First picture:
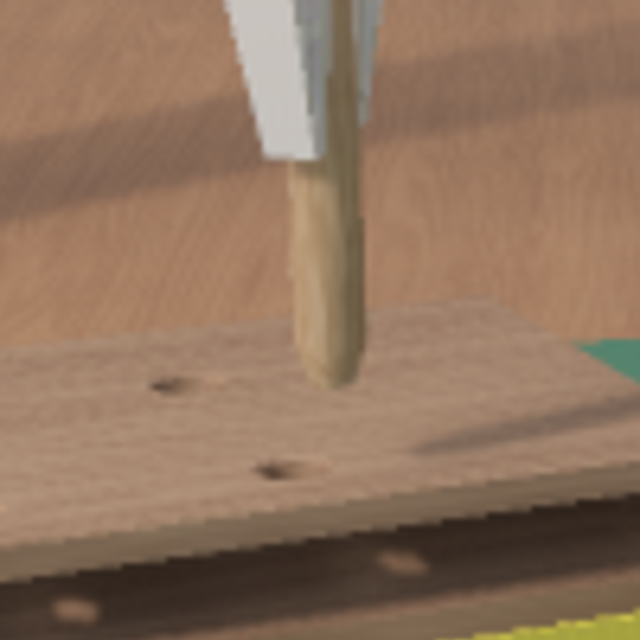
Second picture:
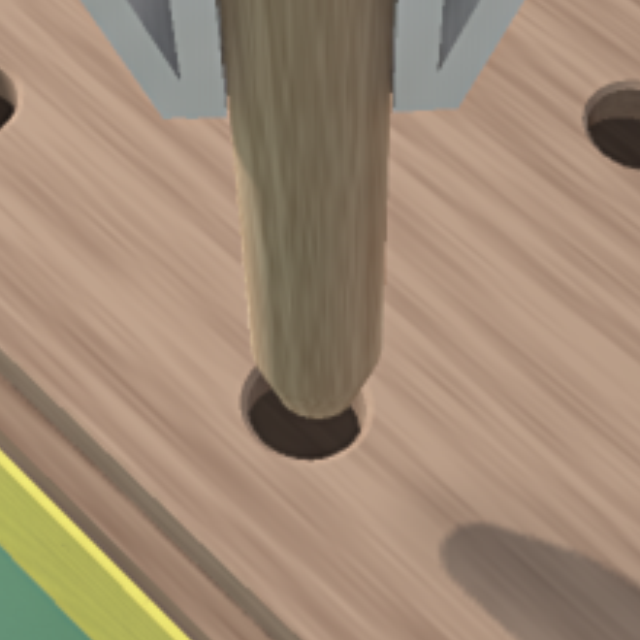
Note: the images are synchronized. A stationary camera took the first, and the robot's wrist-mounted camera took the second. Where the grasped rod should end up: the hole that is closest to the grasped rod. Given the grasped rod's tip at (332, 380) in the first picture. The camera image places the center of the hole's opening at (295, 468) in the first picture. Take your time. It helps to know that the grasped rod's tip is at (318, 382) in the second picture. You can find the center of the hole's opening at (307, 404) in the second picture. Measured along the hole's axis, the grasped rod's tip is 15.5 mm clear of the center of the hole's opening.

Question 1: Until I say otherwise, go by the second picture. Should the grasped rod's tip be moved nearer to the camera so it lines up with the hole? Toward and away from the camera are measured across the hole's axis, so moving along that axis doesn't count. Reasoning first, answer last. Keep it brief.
The second picture: tip at (318, 382), hole at (307, 404)
The first picture: tip at (332, 380), hole at (295, 468)
Let g be the gap along the axis, d the offset away from the second picture's camera, and s the offset to the right in the second picture
s ≈ 0.7 mm
In the second picture it looks 2.1 mm out along the axis: 0.51 g + 0.86 d = 2.1
In the first picture it looks 13.9 mm out along the axis: 0.96 g + 0.16 d + 0.25 s = 13.9
Solving: g = 15.4 mm, d = -6.7 mm
So: no
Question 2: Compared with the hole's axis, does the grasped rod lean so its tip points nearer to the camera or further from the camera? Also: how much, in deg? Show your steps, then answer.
Tip at (318, 382)
30 mm back along its center line: (311, 178)
If it were straight, that would be at (350, 178)
The difference has a component of 4.4 px nearer to the camera
At about 10.33 px/mm, that's 4.4 / 10.33 = 0.4 mm
Its rear end leans asin(0.4 / 30) = 1° that way, so its tip points further from the camera
So: further, 1°
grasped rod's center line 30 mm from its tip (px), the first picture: (326, 205)
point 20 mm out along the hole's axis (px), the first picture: (295, 349)
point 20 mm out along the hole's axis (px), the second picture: (323, 293)
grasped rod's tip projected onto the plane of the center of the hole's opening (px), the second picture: (305, 462)
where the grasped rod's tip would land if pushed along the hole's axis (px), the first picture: (332, 473)
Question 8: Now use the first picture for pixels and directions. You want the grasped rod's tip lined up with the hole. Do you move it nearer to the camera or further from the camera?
further
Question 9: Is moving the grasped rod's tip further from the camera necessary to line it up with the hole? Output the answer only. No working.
yes
